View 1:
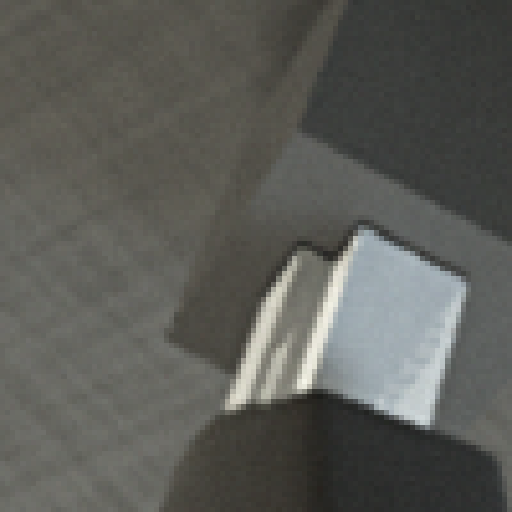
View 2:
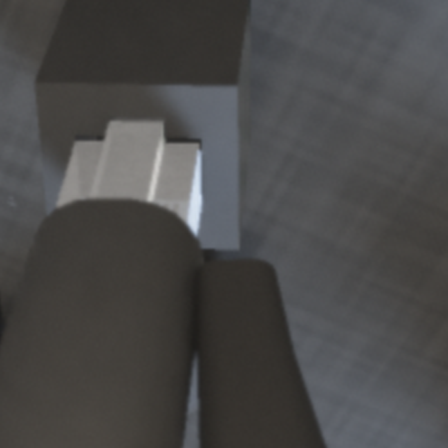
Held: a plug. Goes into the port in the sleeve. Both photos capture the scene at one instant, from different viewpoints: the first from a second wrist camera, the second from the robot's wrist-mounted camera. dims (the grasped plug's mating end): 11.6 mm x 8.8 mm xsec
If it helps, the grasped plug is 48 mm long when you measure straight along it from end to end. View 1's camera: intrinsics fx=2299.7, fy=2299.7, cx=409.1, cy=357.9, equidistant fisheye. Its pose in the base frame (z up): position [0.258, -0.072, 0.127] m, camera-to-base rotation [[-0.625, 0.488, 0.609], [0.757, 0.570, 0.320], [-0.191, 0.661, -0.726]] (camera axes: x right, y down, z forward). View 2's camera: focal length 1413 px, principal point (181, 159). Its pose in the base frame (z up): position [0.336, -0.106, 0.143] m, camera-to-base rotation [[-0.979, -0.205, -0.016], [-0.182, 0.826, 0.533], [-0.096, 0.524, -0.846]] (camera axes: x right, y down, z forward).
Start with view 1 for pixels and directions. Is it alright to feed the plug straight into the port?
Yes. It's lined up and straight, so guide it straight in.
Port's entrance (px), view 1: (367, 313)
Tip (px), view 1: (369, 317)
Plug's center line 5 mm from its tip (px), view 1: (351, 375)
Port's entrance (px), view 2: (139, 168)
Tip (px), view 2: (139, 170)
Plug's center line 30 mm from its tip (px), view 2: (93, 379)
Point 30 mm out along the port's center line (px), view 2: (91, 376)
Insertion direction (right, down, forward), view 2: [0.10, -0.52, 0.85]
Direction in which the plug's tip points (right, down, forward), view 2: [0.09, -0.52, 0.85]
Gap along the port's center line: 0.2 mm
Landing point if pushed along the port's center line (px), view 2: (139, 169)
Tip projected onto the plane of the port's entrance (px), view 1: (369, 314)
